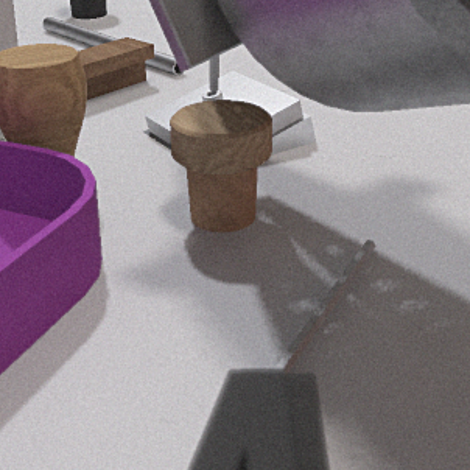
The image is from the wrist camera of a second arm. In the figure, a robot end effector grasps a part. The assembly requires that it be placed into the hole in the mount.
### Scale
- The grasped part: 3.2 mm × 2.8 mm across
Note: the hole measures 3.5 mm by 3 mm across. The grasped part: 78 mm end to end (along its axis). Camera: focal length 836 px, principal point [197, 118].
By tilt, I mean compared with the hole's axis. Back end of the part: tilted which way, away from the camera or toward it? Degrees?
Toward the camera, 19°
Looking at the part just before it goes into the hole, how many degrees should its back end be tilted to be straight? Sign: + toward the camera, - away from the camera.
-19°
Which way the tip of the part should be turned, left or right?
It should be turned to the right.
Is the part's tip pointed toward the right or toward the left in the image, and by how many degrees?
Toward the left, 10°
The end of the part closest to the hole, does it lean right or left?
It leans left.
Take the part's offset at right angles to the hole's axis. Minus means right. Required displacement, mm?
1.2 mm
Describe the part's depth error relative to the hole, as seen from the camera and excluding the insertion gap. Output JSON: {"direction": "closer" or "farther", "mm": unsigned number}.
{"direction": "closer", "mm": 1.8}
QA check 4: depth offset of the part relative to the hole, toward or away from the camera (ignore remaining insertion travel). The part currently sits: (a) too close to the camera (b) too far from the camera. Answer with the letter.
a
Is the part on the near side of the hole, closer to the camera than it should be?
Yes
